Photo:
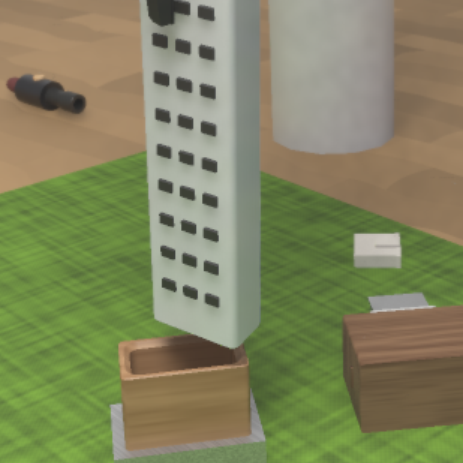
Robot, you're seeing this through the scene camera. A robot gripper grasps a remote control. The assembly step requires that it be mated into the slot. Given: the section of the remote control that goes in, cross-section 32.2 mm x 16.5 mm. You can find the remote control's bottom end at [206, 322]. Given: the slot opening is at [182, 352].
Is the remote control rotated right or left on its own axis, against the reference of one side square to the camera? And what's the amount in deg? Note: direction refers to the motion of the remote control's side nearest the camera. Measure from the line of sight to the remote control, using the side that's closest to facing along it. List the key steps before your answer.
Across its tip, its midline runs from [168, 307] to [246, 337]
Square to the camera, that would run from [159, 324] to [253, 320]
So it's rolled about 34° left
Final answer: left, 34°
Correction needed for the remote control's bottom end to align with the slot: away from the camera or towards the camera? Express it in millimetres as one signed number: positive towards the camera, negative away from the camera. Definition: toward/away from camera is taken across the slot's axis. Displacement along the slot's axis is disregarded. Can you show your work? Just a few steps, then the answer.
Tip at [206, 322], slot at [182, 352]
Gap along the axis ≈ 10.0 mm
Pushed straight in, it lands at [207, 350]
Its miss has a component of 0.9 px away from the camera
Scale that way ≈ 1.52 px/mm
Offset = 0.9 / 1.52 = 0.6 mm
Final answer: 0.6
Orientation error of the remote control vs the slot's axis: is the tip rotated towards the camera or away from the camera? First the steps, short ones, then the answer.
If it were straight, the remote control would be seen about 63° from end-on
It's seen about 53° from end-on
Its top leans 63 - 53 = 10° towards the camera, so its tip points away from the camera
Final answer: away
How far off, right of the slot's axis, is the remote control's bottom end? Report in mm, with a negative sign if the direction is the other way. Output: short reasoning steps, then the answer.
Tip at [206, 322], slot at [182, 352]
Gap along the axis ≈ 10.0 mm
Pushed straight in, it lands at [207, 350]
Its miss has a component of 25.8 px right
Scale that way ≈ 3.08 px/mm
Offset = 25.8 / 3.08 = 8.4 mm
Final answer: 8.4
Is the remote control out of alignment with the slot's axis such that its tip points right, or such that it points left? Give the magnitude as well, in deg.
left, 1°
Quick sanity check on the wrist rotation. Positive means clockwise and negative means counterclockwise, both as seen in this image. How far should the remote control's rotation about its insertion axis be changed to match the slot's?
-40°
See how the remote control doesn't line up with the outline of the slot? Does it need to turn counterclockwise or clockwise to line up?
counterclockwise
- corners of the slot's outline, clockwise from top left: [128, 345], [230, 333], [237, 360], [131, 372]
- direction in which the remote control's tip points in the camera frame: [-0.01, 0.91, 0.42]
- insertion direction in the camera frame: [0.02, 0.97, 0.26]
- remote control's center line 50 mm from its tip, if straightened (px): [200, 177]
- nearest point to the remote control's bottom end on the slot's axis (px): [180, 324]
